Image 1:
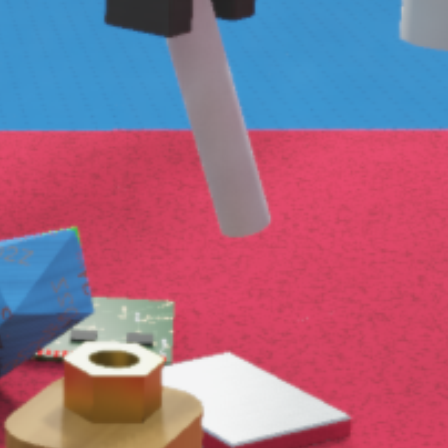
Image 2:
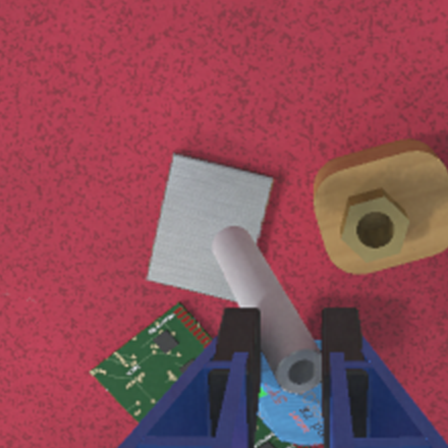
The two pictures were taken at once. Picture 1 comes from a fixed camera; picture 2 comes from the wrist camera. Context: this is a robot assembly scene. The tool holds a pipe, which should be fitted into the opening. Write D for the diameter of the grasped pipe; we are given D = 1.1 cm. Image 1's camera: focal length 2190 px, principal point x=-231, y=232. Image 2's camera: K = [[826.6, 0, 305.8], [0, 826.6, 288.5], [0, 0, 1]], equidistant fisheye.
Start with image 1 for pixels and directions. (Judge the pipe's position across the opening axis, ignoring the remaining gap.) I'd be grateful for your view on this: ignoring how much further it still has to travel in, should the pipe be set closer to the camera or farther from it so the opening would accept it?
closer
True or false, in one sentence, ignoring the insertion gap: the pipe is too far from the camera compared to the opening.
True, it is too far from the camera.
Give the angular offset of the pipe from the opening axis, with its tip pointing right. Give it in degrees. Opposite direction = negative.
17
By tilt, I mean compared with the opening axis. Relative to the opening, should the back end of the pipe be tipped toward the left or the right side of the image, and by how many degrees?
Toward the right side, 17 degrees
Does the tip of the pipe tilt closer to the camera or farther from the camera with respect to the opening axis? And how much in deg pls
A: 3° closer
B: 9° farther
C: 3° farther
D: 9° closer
B
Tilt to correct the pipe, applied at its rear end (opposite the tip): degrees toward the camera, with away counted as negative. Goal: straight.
-9°
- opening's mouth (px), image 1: x=114, y=358
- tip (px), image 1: x=245, y=224
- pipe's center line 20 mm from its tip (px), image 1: x=223, y=144
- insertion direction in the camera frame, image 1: [0.01, 0.95, 0.32]
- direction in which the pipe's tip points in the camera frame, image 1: [0.33, 0.86, 0.39]
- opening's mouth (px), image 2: x=375, y=230
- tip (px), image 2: x=232, y=244
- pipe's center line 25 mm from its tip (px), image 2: x=255, y=287
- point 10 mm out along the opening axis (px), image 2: x=378, y=240
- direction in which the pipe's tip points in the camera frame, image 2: [-0.30, -0.46, 0.83]
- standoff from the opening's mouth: 21 mm
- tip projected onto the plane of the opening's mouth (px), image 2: x=238, y=222
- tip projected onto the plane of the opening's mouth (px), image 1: x=240, y=315
